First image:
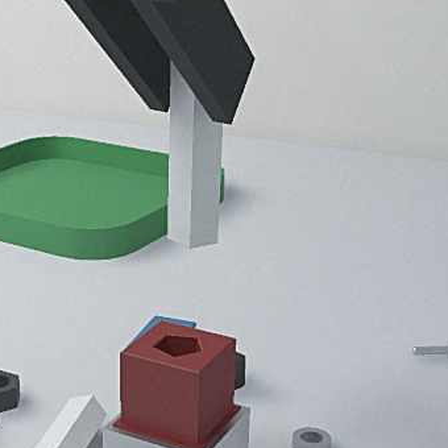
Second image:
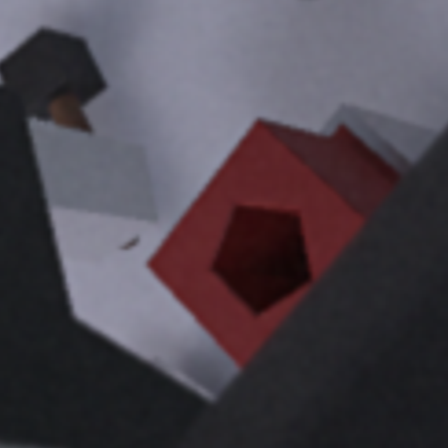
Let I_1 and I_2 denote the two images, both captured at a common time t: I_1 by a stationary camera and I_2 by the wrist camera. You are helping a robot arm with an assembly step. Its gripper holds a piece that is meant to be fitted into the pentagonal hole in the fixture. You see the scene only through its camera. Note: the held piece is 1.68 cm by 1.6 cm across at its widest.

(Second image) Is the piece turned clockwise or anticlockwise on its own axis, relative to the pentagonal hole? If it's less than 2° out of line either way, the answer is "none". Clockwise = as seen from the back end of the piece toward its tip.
none
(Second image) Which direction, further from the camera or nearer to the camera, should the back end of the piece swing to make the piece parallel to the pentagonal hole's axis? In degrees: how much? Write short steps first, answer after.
Tip at (105,196)
10 mm back along its center line: (67,190)
If it were straight, that would be at (61,189)
The difference has a component of 6.2 px nearer to the camera
At about 6.24 px/mm, that's 6.2 / 6.24 = 1.0 mm
Its back end leans asin(1.0 / 10) = 6° that way, so its tip points further from the camera
Answer: further, 6°
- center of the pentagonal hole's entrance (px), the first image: (178,344)
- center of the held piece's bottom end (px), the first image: (193,237)
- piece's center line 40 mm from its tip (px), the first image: (197,124)
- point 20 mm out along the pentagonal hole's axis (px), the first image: (179,291)
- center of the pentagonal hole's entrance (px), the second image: (261,254)
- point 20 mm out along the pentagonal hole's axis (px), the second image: (189,244)
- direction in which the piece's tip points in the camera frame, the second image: [0.60, 0.17, 0.78]
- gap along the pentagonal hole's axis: 38.6 mm
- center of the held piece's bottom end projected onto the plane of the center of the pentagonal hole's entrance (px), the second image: (252,222)
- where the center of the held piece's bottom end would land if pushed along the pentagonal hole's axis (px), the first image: (191,341)
